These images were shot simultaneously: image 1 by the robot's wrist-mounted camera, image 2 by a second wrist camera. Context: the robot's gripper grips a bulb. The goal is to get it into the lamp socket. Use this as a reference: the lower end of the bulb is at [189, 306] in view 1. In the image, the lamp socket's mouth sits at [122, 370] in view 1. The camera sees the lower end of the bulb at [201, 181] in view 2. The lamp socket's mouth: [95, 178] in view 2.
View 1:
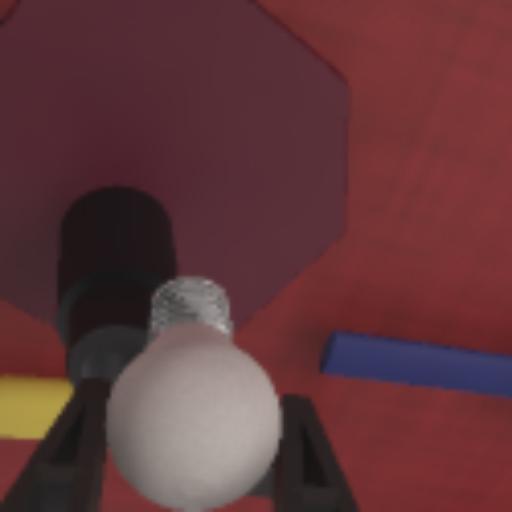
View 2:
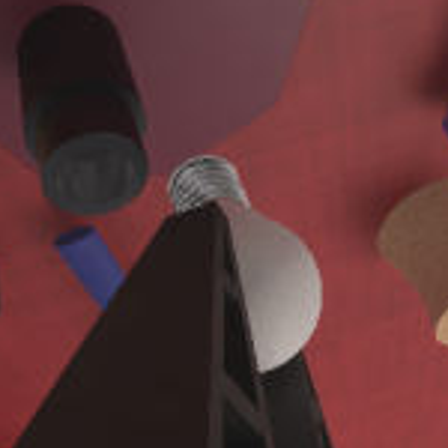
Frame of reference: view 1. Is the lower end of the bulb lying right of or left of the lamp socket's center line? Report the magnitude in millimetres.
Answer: 11.3 mm right
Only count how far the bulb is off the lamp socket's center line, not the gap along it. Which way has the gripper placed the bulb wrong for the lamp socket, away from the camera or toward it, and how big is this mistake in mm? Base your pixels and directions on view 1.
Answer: Toward the camera, 13.5 mm.
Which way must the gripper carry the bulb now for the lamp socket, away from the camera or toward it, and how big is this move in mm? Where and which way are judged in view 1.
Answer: Away from the camera, 13.5 mm.
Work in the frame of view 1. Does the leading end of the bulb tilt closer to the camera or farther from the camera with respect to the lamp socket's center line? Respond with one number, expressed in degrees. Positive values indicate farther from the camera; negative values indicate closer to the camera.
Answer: 0
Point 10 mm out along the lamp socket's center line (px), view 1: [124, 411]
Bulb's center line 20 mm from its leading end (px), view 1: [192, 393]
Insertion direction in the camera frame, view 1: [-0.06, -0.70, 0.71]
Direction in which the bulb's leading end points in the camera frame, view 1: [0.01, -0.70, 0.72]
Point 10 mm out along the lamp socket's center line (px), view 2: [105, 220]
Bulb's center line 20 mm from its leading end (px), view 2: [231, 264]
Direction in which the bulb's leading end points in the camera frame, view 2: [-0.18, -0.71, 0.68]
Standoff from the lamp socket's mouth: 2.4 mm
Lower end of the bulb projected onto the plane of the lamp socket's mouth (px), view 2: [198, 171]
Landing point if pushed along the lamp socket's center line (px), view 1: [188, 296]
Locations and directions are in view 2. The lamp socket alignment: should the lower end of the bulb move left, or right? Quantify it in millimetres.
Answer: 16.8 mm left
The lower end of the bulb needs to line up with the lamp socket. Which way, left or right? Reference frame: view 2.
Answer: Left
